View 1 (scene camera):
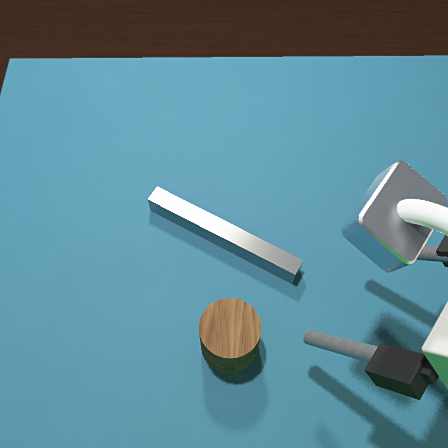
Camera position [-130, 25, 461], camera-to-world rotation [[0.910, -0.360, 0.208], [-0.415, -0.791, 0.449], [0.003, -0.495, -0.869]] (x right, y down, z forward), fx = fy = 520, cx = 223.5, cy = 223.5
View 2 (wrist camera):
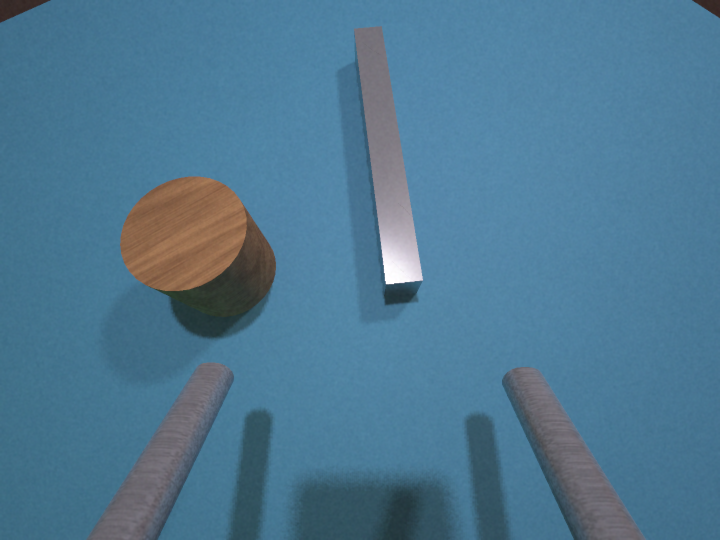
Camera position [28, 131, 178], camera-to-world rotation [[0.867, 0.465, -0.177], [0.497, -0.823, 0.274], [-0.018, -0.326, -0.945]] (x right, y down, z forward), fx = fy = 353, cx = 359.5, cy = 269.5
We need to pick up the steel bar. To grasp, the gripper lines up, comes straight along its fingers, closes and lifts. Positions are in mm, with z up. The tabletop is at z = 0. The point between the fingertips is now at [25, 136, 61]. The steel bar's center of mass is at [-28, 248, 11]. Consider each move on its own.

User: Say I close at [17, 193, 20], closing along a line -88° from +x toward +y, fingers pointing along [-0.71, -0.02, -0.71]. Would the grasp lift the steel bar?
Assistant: No

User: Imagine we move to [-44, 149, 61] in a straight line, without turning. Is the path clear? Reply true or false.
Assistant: true

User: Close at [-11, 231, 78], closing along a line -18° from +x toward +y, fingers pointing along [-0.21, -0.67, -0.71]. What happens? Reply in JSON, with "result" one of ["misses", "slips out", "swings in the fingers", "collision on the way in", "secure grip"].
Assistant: {"result": "misses"}
